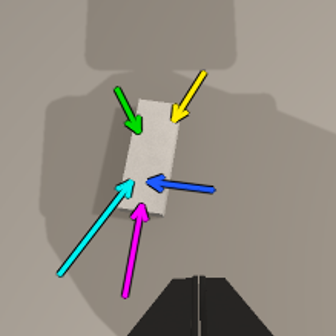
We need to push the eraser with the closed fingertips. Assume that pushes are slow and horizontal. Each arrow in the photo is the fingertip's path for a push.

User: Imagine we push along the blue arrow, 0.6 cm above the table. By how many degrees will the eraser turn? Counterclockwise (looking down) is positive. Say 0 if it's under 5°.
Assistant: -25
